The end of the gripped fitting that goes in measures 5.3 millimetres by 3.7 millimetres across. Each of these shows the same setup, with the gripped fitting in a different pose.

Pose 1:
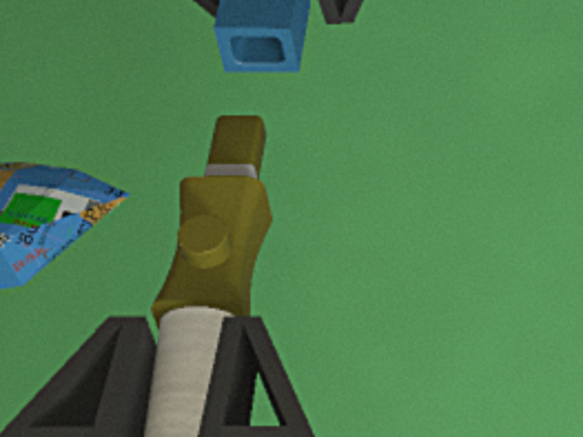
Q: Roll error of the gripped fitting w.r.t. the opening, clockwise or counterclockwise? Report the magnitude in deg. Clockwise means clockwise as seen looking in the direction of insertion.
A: 0°

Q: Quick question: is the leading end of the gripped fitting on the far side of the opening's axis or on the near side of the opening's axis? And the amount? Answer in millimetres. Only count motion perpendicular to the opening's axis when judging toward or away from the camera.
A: 0.0 mm

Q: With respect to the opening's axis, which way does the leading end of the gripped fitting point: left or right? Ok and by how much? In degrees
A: 0°

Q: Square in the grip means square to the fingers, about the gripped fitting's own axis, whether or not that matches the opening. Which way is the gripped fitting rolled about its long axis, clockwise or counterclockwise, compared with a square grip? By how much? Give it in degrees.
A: 0°

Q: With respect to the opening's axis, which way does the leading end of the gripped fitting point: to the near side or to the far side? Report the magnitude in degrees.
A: 0°

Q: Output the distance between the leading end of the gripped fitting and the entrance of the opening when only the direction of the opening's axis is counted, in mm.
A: 12.1 mm

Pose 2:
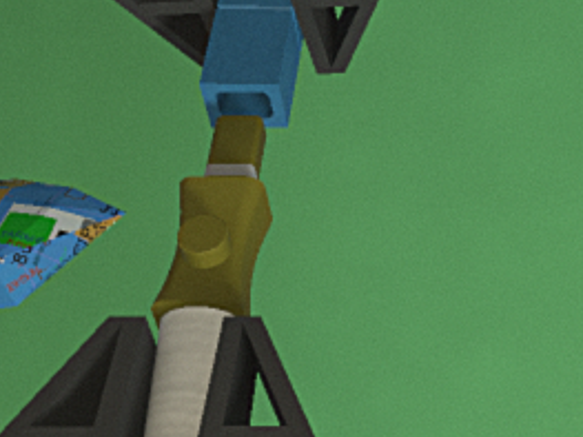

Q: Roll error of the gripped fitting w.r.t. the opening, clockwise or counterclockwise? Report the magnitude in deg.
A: 0°

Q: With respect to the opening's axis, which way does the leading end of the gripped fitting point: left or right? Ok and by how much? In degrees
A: 0°

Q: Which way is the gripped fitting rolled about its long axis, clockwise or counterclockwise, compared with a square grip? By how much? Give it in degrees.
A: 0°

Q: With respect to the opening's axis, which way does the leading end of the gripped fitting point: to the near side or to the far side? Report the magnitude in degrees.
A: 0°

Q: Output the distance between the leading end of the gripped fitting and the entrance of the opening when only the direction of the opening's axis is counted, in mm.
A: 3.1 mm

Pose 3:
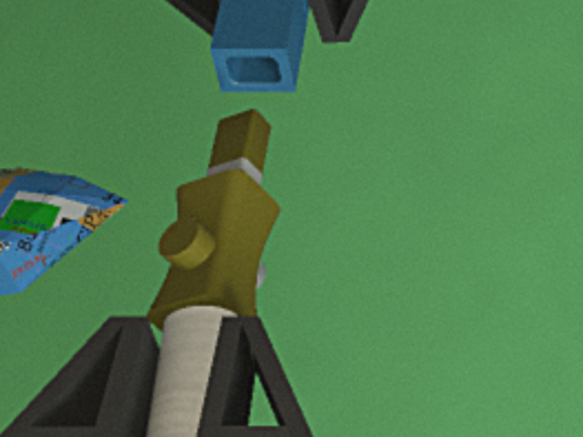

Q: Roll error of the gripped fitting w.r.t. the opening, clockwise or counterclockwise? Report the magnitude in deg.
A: Counterclockwise, 25°

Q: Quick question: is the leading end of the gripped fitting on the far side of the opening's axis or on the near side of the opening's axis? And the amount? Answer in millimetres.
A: Near side, 2.3 mm

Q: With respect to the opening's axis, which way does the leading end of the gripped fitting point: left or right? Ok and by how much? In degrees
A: 0°

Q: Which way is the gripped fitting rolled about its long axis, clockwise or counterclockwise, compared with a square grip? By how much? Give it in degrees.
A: Counterclockwise, 25°

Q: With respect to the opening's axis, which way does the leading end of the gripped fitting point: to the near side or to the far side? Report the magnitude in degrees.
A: Near side, 1°

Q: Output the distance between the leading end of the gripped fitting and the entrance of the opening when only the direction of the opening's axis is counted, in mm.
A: 10.4 mm

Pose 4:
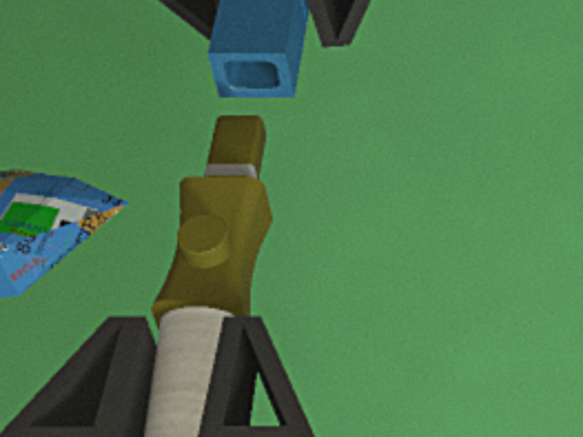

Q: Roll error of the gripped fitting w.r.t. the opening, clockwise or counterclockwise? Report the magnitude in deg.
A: 0°

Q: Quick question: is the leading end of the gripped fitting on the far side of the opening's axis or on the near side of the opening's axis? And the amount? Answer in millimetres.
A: Far side, 0.1 mm

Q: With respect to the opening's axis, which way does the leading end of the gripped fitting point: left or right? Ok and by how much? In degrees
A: 0°

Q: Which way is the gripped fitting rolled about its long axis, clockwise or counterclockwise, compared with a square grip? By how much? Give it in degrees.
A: 0°

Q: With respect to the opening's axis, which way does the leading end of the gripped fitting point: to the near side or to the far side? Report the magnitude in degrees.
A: 0°

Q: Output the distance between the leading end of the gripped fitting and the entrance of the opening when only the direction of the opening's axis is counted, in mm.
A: 7.8 mm

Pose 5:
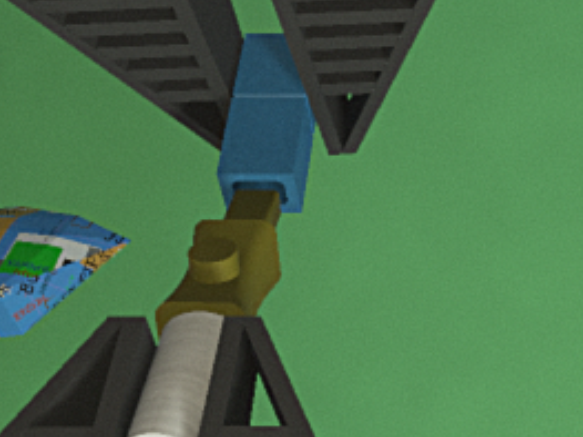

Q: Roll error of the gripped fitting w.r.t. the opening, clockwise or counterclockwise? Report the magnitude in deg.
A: 0°

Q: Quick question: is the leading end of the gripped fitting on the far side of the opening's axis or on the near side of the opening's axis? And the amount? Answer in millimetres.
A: Near side, 0.2 mm

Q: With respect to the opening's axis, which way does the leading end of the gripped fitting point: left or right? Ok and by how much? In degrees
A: Right, 6°

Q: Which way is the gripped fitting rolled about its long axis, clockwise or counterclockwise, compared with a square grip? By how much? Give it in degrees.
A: 0°

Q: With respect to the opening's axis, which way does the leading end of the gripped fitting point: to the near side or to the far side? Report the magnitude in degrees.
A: Far side, 19°

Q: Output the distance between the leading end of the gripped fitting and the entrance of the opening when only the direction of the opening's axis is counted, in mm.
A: 1.5 mm

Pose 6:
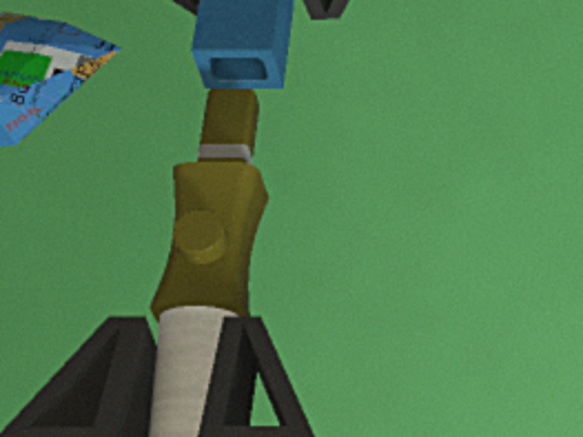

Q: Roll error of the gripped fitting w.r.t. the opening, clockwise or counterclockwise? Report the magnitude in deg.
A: 0°

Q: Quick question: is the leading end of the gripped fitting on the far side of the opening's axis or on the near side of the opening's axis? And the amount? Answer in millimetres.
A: 0.0 mm

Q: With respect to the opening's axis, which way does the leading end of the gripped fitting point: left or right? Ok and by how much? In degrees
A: 0°

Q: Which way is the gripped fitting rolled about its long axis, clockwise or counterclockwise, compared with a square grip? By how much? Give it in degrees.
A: 0°

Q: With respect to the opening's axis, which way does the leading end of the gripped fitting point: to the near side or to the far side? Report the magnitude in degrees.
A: 0°

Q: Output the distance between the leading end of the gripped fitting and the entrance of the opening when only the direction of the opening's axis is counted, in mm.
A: 3.8 mm

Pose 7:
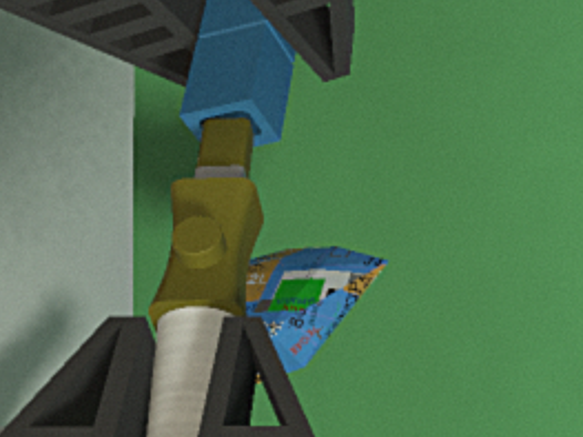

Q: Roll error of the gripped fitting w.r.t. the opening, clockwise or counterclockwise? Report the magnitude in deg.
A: Clockwise, 18°

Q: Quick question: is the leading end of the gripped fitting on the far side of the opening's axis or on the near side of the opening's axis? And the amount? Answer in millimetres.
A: Near side, 0.1 mm

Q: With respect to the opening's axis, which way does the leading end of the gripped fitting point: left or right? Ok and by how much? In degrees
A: Left, 2°

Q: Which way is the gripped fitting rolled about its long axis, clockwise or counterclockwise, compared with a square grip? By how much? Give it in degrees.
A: 0°

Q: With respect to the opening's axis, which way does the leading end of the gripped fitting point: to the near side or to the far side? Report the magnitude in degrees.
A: Far side, 2°

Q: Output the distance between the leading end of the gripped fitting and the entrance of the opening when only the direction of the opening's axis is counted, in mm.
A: 0.3 mm
